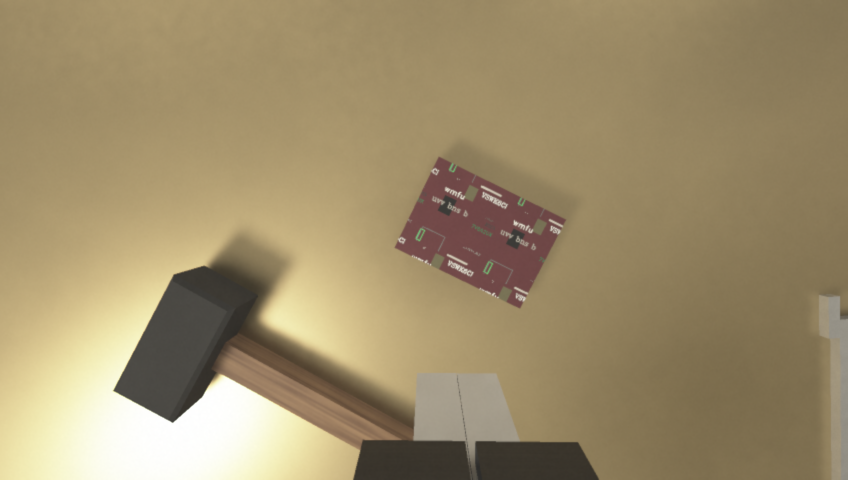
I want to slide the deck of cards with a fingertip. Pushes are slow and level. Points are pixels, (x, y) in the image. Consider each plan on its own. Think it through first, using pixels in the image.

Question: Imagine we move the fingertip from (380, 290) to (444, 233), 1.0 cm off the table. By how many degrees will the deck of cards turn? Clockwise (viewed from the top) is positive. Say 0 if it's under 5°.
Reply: Center of mass: (478, 232)
Looking along the push, its line passes 1.5 cm left of the center of mass.
Pushing on the left turns it clockwise.
Answer: 22

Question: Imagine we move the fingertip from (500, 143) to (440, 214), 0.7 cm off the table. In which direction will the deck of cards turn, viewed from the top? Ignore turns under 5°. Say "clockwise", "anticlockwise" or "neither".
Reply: Center of mass: (478, 232)
Looking along the push, its line passes 2.9 cm right of the center of mass.
Pushing on the right turns it counterclockwise.
Answer: anticlockwise

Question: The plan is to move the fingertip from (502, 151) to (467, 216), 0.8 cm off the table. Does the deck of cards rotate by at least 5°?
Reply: Center of mass: (478, 232)
Looking along the push, its line passes 1.2 cm right of the center of mass.
Pushing on the right turns it counterclockwise.
Answer: Yes

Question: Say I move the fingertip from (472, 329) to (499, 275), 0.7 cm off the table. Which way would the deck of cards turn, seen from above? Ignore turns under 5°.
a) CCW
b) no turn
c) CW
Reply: Center of mass: (478, 232)
Looking along the push, its line passes 2.8 cm right of the center of mass.
Pushing on the right turns it counterclockwise.
Answer: a

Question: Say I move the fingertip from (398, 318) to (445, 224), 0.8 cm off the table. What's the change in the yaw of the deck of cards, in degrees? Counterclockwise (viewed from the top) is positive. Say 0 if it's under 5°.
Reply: Center of mass: (478, 232)
Looking along the push, its line passes 2.4 cm left of the center of mass.
Pushing on the left turns it clockwise.
Answer: -30

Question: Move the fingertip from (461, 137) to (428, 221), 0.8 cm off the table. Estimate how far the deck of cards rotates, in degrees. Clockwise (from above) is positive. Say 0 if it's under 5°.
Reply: Center of mass: (478, 232)
Looking along the push, its line passes 3.6 cm right of the center of mass.
Pushing on the right turns it counterclockwise.
Answer: -44

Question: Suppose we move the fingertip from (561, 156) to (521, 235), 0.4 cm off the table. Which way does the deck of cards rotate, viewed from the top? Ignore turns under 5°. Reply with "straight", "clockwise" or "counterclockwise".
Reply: Center of mass: (478, 232)
Looking along the push, its line passes 3.0 cm left of the center of mass.
Pushing on the left turns it clockwise.
Answer: clockwise

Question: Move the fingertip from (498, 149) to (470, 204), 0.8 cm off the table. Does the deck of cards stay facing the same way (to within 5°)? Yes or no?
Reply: Center of mass: (478, 232)
Looking along the push, its line passes 1.4 cm right of the center of mass.
Pushing on the right turns it counterclockwise.
Answer: No
